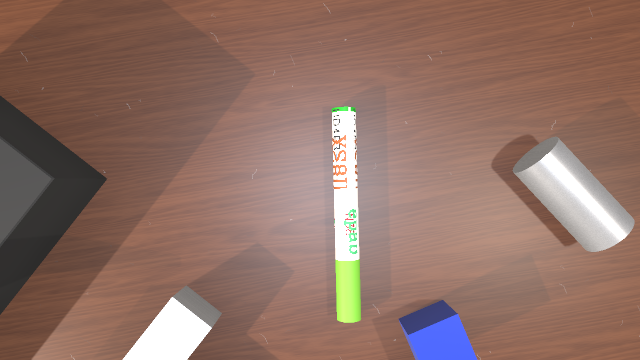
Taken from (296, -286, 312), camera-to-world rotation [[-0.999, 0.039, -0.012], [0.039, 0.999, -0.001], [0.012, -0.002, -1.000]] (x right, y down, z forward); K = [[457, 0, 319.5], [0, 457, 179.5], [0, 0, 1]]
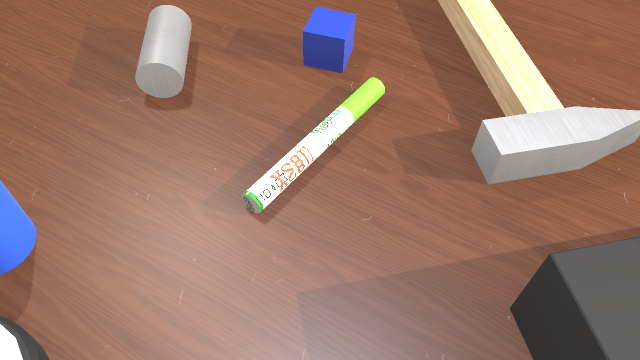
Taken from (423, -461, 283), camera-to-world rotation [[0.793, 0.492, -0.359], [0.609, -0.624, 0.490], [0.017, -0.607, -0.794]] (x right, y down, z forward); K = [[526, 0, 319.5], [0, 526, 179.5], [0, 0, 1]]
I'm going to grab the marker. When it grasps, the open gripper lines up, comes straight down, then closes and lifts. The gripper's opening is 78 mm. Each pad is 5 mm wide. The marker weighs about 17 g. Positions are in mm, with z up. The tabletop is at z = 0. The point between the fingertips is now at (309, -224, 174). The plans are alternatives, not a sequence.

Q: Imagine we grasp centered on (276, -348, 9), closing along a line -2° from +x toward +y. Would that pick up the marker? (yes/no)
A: no

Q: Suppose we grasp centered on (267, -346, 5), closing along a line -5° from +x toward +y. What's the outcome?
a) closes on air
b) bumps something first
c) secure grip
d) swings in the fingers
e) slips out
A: a

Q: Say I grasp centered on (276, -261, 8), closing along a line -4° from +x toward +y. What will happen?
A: It's held firmly, and lifts cleanly.

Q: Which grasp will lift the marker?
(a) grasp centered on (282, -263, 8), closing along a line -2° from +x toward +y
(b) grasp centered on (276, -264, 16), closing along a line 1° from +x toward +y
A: (a)
